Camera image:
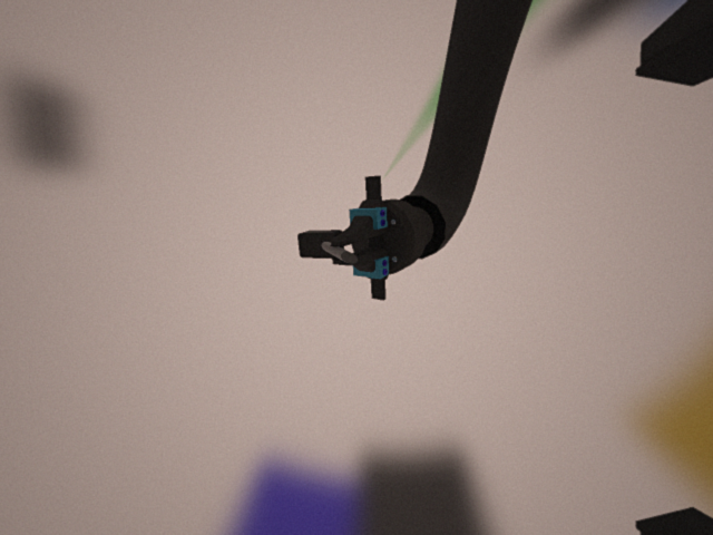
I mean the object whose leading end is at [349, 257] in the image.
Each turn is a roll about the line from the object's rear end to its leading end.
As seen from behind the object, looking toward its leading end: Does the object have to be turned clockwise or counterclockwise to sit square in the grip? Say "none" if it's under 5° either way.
clockwise
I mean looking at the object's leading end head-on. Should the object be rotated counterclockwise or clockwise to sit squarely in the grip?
counterclockwise
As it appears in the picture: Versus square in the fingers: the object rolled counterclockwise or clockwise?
clockwise
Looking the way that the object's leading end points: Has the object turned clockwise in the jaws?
no
